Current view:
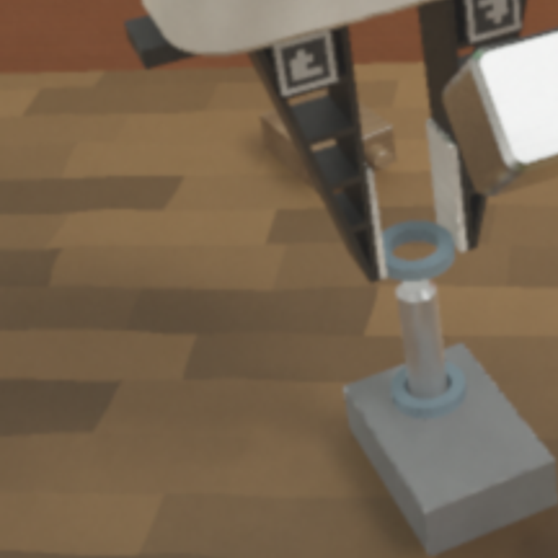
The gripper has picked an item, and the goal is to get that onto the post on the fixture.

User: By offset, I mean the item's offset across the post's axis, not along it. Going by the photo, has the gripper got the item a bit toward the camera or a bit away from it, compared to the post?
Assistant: A bit toward the camera, 2 mm.

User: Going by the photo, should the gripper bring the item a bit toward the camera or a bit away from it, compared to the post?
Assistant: A bit away from the camera, 2 mm.

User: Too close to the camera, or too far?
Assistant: Too close.
